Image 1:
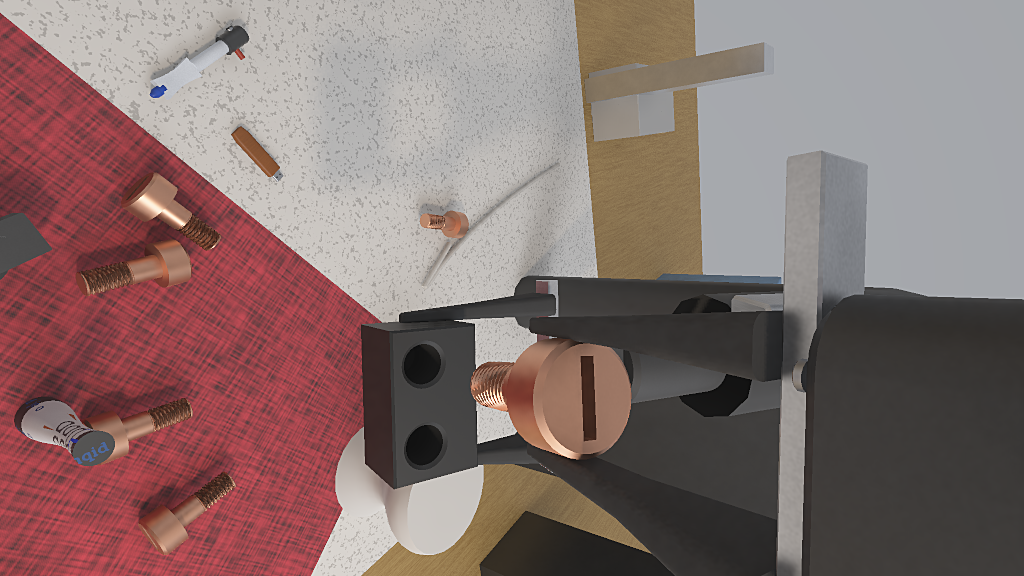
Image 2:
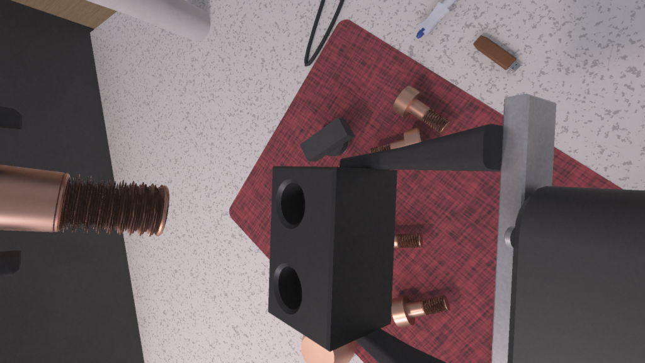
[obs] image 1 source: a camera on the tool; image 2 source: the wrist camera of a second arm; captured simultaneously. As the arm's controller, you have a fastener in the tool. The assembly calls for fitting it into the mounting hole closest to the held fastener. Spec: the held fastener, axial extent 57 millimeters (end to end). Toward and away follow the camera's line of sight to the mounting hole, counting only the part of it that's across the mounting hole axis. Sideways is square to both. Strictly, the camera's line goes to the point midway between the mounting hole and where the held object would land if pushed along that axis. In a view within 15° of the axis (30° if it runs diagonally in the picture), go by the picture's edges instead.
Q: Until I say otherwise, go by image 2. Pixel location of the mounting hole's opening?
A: (289, 203)
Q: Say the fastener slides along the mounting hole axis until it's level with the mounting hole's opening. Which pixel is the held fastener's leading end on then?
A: (292, 204)
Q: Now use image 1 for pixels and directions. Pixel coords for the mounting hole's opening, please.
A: (424, 364)
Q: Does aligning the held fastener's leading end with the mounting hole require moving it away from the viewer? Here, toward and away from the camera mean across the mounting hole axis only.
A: No
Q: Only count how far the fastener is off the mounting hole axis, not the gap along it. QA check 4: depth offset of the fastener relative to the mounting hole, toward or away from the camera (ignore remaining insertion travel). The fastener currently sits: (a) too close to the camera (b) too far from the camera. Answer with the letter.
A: b
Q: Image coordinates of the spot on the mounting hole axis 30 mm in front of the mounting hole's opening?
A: (458, 376)
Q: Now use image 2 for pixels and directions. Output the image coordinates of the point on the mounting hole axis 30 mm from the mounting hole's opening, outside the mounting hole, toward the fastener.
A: (218, 206)
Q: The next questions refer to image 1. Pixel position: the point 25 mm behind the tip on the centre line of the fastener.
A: (525, 389)
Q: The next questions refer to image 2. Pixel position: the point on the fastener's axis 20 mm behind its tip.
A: (82, 203)
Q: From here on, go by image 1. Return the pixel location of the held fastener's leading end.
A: (489, 384)
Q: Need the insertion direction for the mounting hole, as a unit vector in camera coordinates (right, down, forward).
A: [-0.57, -0.02, 0.82]
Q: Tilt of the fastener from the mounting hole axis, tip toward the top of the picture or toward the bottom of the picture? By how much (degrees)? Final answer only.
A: 4° down
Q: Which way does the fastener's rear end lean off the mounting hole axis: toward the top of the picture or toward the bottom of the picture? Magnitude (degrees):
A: 4° up
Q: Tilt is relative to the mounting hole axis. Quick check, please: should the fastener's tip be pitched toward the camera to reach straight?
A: Yes
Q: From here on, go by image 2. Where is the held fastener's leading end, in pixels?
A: (163, 210)
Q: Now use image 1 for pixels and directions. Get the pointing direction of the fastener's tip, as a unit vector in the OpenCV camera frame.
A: [-0.47, 0.10, 0.88]
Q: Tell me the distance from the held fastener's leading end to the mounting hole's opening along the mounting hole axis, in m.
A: 0.0485
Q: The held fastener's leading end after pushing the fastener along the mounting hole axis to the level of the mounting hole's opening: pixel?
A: (428, 364)
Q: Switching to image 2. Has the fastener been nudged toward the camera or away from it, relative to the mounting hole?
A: Toward it
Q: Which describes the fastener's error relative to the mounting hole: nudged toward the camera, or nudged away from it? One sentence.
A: It's nudged toward the camera.
